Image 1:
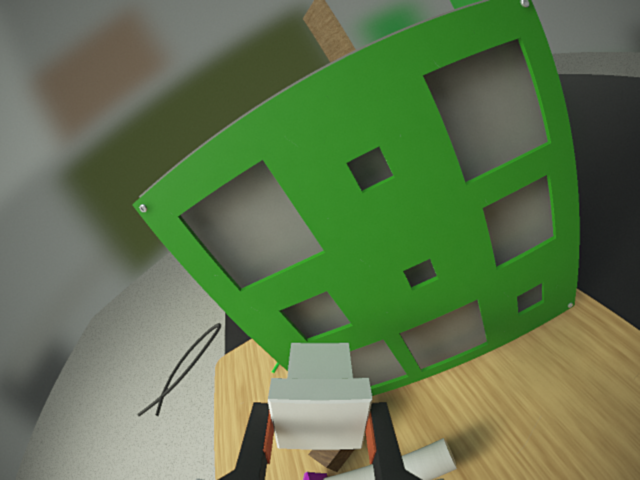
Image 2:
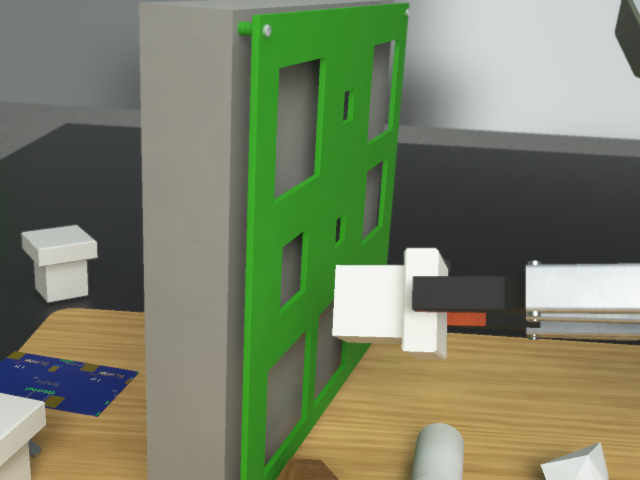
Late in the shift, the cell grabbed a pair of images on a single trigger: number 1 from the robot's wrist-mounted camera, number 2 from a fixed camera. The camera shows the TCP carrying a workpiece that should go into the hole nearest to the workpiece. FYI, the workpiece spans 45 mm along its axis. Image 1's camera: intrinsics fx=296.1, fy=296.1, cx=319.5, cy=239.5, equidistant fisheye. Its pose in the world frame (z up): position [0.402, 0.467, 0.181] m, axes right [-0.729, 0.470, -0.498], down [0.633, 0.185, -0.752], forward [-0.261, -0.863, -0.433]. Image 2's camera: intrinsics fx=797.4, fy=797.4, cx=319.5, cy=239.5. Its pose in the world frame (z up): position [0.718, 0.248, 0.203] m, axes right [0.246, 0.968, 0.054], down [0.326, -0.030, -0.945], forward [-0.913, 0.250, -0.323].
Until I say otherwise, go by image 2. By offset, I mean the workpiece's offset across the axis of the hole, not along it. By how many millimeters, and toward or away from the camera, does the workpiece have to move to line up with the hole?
1.4 mm toward the camera.
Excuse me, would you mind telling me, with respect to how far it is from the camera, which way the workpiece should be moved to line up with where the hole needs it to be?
Nearer the camera
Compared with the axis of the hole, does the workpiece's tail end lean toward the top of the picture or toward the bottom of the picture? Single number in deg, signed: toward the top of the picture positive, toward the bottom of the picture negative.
10
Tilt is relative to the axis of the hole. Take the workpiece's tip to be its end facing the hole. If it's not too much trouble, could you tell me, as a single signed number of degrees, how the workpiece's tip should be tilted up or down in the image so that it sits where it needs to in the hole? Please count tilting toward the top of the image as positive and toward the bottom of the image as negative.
+10°
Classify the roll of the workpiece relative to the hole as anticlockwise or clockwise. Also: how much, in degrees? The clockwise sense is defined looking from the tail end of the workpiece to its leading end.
Clockwise, 30°
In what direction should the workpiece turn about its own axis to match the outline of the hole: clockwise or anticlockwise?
Anticlockwise
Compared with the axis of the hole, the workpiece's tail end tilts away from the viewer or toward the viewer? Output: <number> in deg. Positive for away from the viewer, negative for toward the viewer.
2
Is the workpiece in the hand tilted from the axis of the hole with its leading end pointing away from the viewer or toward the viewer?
Toward
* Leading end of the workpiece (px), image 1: (319, 363)
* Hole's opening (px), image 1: (316, 318)
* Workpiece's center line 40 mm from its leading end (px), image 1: (319, 421)
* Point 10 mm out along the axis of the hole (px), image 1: (315, 331)
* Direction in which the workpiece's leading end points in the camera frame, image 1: [0.00, -0.36, 0.93]
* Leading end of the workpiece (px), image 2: (342, 305)
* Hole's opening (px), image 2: (294, 270)
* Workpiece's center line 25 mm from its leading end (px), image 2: (397, 306)
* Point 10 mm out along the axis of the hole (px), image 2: (315, 273)
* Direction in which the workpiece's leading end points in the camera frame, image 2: [-0.97, 0.00, 0.25]
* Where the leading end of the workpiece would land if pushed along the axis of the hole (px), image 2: (291, 295)
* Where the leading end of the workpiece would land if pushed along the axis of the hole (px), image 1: (320, 331)
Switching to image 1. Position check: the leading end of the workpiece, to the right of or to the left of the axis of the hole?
Right
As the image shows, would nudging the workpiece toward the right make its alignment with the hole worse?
Yes
